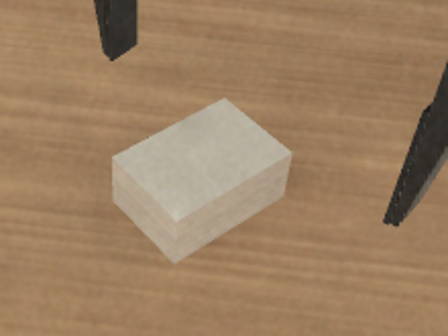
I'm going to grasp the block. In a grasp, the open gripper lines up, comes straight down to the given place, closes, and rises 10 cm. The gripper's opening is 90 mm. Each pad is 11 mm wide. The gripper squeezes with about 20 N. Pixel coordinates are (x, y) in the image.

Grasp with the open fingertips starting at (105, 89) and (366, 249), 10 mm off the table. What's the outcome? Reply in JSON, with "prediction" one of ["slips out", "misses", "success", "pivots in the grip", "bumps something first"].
{"prediction": "success"}
